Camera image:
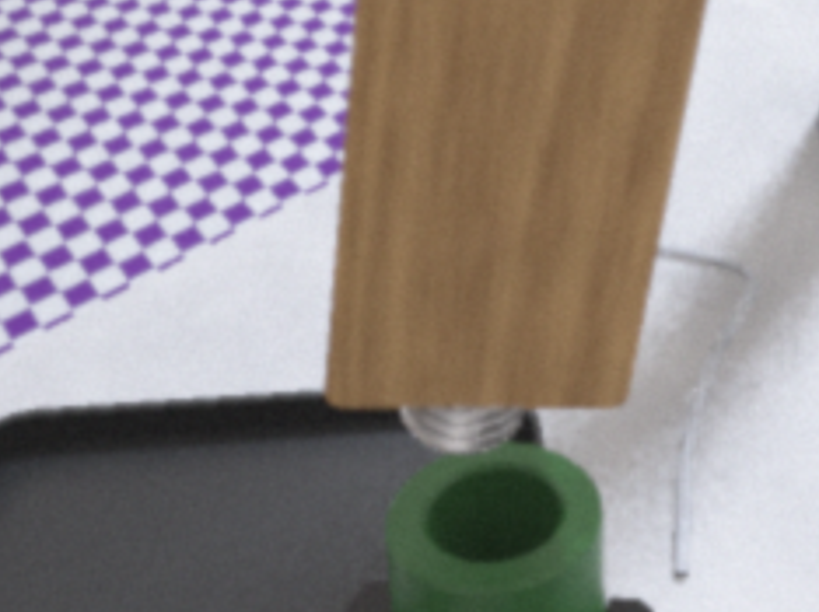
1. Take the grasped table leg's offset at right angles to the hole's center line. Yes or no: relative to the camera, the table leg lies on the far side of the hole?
Yes
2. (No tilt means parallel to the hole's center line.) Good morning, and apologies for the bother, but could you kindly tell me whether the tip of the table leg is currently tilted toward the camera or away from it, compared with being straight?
Away
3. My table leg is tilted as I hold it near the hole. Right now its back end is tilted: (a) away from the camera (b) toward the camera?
b
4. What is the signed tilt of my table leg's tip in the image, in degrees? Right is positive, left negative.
-8°
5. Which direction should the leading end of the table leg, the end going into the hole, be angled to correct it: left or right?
right
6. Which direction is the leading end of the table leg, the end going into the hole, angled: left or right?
left
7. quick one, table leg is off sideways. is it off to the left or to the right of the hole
to the left
